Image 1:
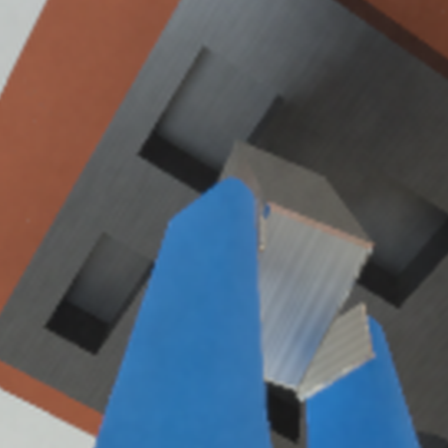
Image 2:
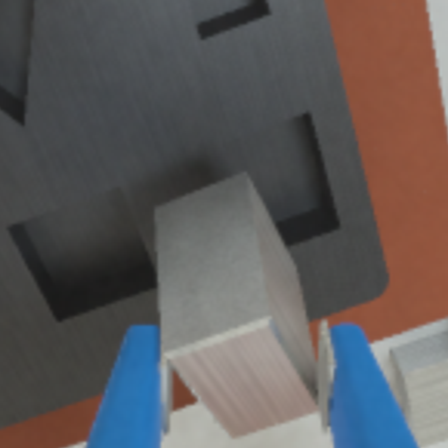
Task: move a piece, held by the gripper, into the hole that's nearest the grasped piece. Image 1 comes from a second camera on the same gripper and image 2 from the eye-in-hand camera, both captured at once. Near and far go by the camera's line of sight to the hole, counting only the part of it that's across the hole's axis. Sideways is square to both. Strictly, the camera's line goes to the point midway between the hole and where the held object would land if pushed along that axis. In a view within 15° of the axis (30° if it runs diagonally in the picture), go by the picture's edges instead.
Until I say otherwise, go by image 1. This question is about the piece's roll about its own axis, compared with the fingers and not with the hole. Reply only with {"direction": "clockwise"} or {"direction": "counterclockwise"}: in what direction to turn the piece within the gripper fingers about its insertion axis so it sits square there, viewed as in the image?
{"direction": "clockwise"}

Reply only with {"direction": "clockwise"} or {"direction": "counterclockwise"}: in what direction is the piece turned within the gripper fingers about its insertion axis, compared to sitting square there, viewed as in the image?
{"direction": "counterclockwise"}

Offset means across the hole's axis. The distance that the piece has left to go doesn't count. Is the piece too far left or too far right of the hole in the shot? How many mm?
Right, 14.8 mm

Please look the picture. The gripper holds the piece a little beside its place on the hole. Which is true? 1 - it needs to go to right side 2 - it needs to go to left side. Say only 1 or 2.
2

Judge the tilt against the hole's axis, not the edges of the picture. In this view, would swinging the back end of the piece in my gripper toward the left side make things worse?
No

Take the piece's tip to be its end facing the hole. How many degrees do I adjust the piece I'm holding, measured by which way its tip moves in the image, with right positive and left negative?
11°

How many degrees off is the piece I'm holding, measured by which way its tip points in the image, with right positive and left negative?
-11°

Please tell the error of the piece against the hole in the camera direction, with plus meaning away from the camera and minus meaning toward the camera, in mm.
+8.1 mm

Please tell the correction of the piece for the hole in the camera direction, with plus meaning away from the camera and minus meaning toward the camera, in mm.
-8.1 mm

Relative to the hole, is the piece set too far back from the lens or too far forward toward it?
Too far back from the lens, 8.1 mm.

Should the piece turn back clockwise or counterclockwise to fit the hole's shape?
clockwise

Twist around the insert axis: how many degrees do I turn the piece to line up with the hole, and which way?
7°, clockwise

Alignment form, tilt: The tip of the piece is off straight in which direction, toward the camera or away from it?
The tip is off straight by 12° away from the camera.

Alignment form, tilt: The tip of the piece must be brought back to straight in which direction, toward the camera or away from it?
The tip must be brought back 12° toward the camera.

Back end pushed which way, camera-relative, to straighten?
Away from the camera.
